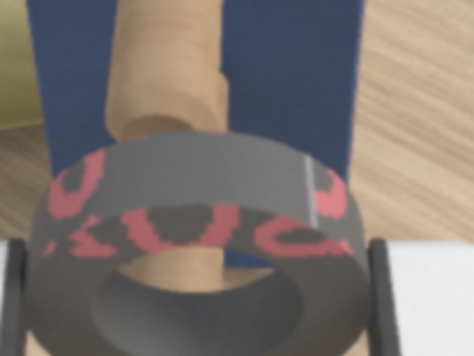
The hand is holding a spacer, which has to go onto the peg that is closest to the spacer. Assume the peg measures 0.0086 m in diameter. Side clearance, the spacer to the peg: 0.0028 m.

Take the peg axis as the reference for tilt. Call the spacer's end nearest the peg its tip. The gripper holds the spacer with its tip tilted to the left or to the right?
The tip is tilted to the left.
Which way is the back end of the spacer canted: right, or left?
It's canted right.
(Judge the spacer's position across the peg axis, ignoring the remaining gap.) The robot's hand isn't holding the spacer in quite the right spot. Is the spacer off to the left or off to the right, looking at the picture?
It's off to the right.
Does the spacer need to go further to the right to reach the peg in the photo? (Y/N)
N
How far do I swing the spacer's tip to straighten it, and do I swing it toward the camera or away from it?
4°, toward the camera
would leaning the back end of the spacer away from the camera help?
yes
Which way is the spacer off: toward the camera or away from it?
Toward the camera, 2.2 mm.
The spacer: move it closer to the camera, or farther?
Farther
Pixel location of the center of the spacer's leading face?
[196, 234]
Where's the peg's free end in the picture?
[159, 137]
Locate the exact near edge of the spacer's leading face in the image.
[204, 127]
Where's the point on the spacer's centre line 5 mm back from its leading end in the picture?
[197, 299]
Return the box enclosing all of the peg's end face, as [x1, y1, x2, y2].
[121, 114, 198, 160]
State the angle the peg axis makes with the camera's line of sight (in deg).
55
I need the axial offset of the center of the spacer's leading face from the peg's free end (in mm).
9.3
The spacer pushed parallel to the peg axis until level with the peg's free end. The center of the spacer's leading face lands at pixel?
[201, 122]
